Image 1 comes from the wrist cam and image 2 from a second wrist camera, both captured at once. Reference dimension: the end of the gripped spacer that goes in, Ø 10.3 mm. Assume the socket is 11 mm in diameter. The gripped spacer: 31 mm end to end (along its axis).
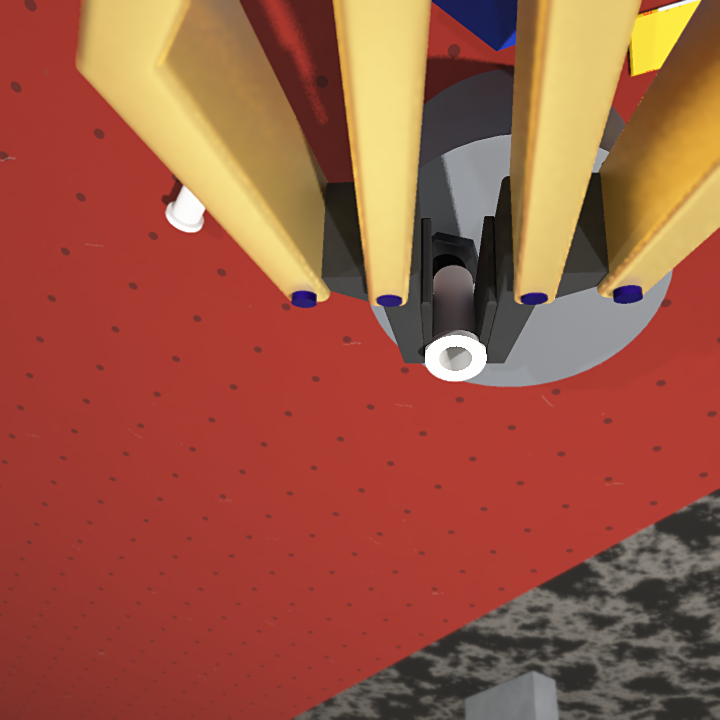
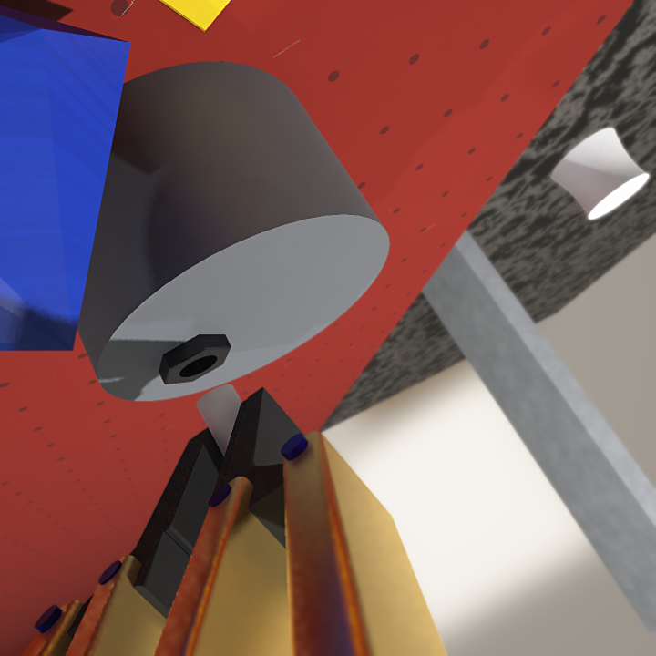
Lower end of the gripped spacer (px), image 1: (452, 281)
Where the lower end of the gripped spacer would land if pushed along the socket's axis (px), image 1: (453, 260)
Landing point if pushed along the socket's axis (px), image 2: (197, 361)
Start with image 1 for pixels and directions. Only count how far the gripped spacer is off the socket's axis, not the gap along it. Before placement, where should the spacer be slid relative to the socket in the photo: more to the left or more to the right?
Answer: It should be slid more to the left.
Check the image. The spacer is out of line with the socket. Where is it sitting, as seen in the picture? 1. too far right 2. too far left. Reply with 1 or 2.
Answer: 1
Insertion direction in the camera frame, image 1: [0.14, -0.66, 0.74]
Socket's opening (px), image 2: (198, 366)
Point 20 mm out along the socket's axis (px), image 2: (230, 431)
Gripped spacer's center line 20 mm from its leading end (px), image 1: (454, 329)
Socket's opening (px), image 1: (446, 270)
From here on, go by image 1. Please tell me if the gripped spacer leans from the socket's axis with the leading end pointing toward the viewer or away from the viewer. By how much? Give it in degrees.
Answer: 0°
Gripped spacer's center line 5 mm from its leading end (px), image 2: (223, 412)
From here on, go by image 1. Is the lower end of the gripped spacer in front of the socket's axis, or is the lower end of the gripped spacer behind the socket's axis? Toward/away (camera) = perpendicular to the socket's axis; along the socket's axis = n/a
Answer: In front
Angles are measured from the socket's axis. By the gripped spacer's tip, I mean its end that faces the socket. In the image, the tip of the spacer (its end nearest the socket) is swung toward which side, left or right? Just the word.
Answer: left
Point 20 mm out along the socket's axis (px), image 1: (443, 314)
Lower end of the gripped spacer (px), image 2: (214, 395)
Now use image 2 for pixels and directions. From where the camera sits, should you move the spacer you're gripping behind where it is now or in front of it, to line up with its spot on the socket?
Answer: Behind
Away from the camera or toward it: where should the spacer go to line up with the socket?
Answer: Away from it
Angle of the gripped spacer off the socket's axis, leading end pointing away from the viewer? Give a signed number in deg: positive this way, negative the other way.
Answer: 1
